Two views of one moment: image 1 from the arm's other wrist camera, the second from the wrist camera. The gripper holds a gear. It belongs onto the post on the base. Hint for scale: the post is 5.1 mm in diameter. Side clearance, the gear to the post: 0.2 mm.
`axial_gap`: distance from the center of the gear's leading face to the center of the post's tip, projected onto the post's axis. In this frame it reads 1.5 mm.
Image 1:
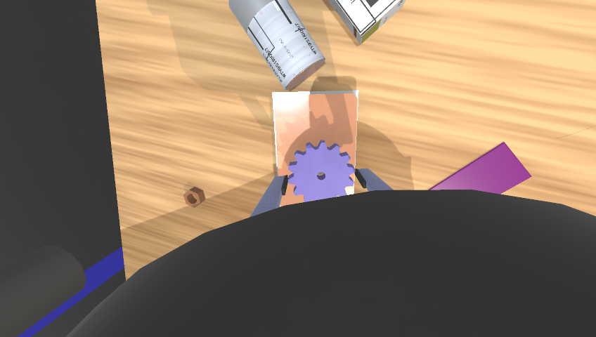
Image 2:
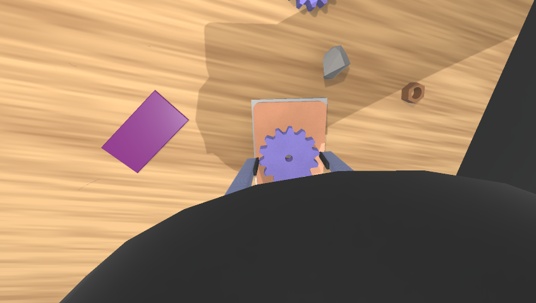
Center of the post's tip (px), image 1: (319, 171)
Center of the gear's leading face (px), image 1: (320, 171)
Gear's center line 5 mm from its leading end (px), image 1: (320, 174)
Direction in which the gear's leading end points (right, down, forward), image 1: [0.02, -0.30, 0.95]
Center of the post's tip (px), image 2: (288, 153)
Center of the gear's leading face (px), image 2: (288, 154)
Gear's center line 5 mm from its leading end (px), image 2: (288, 156)
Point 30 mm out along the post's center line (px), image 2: (291, 168)
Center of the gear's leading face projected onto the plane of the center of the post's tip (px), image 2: (288, 153)
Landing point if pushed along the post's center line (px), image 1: (320, 171)

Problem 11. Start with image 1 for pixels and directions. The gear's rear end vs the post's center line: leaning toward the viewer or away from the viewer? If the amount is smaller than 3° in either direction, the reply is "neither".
neither

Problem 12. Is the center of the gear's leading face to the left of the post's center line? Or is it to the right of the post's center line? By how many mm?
Right, 0.6 mm

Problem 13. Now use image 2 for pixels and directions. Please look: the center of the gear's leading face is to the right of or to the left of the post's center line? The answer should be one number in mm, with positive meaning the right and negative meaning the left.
-0.6
